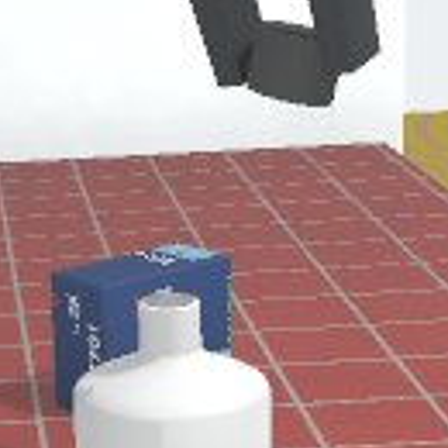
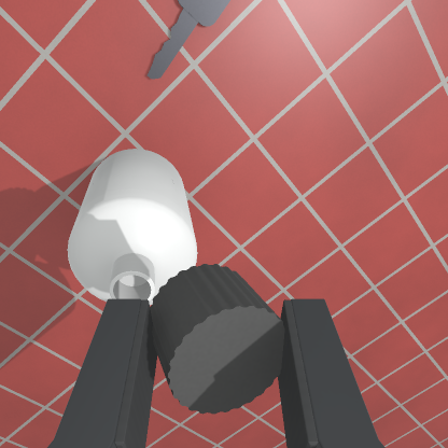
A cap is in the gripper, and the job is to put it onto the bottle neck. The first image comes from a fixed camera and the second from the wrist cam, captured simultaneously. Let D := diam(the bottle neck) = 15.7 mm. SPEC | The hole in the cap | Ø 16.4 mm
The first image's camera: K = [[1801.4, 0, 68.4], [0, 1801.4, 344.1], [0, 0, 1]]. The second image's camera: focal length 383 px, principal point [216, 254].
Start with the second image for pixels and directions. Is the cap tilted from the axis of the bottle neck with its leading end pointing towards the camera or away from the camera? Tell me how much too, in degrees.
away, 6.3 degrees
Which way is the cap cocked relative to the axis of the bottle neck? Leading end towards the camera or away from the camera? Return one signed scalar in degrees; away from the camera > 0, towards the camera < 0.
6.3
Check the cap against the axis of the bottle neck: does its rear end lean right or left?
right
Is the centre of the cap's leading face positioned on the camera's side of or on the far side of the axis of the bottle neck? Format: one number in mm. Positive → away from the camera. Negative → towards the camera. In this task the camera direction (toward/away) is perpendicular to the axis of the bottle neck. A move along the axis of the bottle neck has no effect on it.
-29
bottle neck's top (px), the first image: [169, 301]
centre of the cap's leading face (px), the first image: [288, 94]
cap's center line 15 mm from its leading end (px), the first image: [302, 36]
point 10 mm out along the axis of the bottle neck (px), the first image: [168, 262]
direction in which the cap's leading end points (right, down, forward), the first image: [-0.19, 0.92, 0.33]
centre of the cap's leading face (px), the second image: [201, 312]
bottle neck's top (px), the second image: [132, 290]
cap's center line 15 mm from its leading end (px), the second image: [229, 358]
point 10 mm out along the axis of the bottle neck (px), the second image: [131, 308]
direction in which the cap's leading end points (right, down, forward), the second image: [-0.35, -0.39, 0.85]
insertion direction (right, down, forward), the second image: [-0.15, -0.51, 0.85]
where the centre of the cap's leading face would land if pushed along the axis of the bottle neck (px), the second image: [183, 213]
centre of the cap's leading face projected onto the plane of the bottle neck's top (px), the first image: [289, 284]
